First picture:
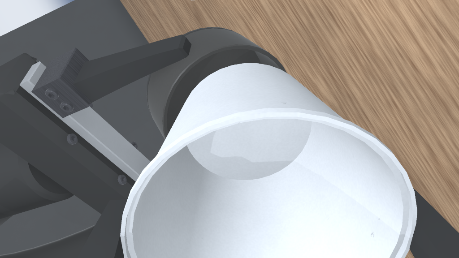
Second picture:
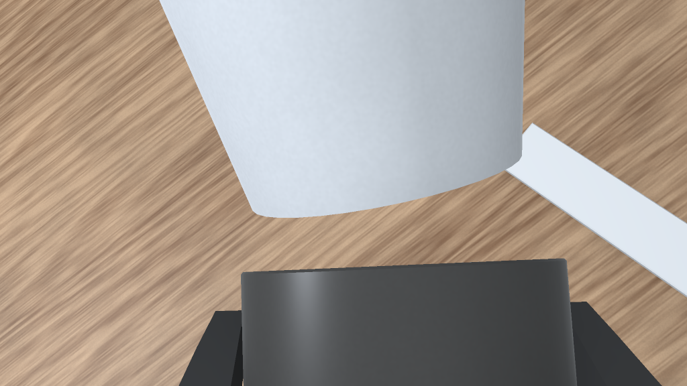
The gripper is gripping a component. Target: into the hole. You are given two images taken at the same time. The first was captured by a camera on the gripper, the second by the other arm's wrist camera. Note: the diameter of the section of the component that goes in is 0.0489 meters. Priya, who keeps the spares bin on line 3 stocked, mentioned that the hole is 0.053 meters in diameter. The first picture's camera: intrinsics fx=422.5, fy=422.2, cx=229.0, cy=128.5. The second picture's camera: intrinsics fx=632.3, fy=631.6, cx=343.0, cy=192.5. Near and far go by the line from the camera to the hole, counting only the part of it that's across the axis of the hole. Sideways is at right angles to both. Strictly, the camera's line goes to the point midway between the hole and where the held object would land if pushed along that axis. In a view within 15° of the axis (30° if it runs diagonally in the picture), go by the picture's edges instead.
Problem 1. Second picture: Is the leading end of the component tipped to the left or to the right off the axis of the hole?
right

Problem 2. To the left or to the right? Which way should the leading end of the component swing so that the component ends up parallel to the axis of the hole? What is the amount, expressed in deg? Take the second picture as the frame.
8 degrees left

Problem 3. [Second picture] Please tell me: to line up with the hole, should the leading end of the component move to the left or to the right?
right

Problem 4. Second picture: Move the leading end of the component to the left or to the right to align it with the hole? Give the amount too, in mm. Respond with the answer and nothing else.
2 mm right

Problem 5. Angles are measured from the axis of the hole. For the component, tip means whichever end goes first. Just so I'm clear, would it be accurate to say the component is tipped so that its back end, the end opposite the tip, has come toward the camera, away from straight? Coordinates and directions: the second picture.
Yes

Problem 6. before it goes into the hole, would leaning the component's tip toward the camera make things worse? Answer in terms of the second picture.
no

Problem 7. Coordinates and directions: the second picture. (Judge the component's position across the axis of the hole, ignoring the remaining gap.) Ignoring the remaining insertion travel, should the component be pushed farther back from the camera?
No.
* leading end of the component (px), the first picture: (247, 126)
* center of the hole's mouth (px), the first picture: (231, 113)
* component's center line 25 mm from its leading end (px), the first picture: (254, 164)
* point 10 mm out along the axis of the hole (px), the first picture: (241, 124)
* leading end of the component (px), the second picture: (384, 177)
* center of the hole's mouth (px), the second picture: (400, 265)
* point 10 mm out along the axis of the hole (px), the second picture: (397, 209)
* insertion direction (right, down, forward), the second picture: [0.04, 0.99, -0.12]
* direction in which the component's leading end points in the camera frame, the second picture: [0.21, 0.96, 0.18]
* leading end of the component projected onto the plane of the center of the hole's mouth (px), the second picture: (388, 265)
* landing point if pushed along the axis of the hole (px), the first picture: (230, 108)

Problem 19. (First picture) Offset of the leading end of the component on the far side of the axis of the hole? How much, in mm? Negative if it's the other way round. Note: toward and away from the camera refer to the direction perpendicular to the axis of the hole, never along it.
-2
